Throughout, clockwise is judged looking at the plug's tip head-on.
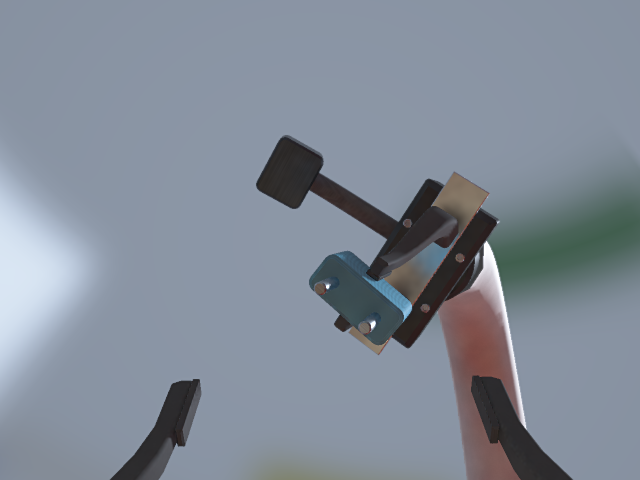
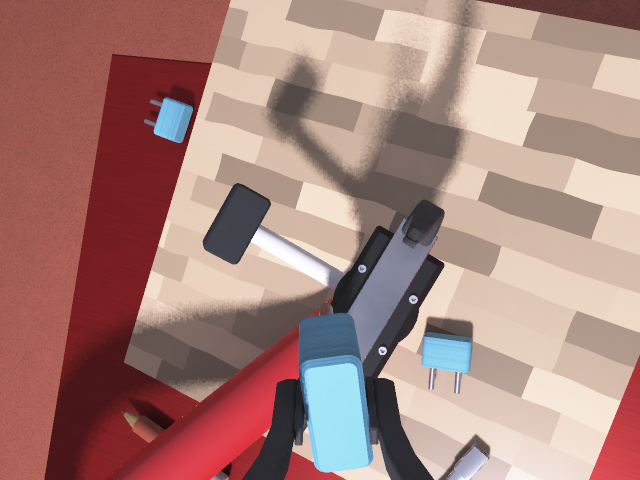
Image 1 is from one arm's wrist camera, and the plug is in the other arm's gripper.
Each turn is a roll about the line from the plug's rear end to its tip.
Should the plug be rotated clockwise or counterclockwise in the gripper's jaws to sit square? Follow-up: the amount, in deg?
counterclockwise, 6°
